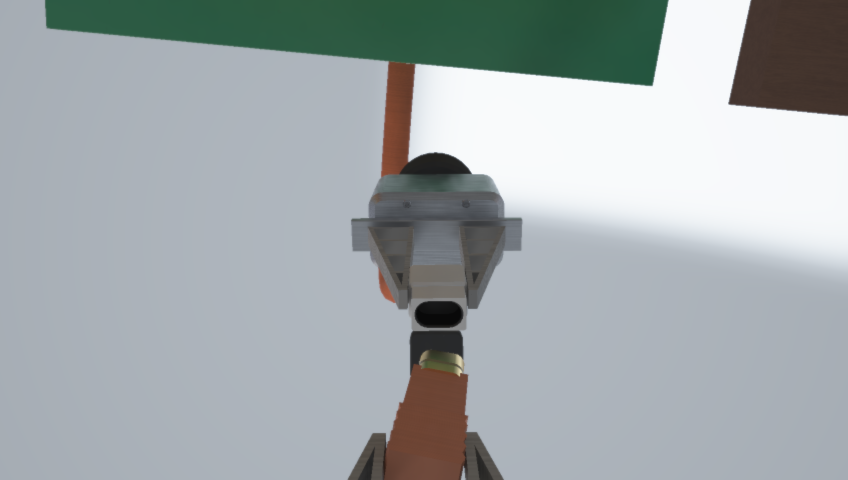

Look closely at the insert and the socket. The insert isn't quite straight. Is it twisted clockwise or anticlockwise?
clockwise
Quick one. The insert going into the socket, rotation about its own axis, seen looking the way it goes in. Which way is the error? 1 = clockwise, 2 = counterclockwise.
1
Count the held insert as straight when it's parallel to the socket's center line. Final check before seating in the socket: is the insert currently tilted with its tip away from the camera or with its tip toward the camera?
It is tilted with its tip 3° away from the camera.
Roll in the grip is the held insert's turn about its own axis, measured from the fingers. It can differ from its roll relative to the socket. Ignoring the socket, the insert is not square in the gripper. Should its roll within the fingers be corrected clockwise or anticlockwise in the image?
Anticlockwise
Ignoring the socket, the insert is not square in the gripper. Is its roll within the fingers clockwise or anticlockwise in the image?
Clockwise
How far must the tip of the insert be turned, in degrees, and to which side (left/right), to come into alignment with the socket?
6 degrees, left
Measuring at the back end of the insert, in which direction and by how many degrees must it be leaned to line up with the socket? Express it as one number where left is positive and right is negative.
-6°
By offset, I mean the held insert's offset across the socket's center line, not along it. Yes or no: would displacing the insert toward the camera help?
Yes
